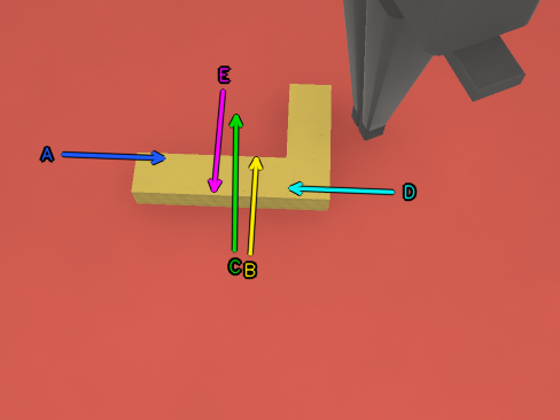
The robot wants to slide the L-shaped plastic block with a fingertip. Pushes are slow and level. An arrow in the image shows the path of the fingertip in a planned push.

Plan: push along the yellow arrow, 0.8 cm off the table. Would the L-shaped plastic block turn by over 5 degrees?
No.
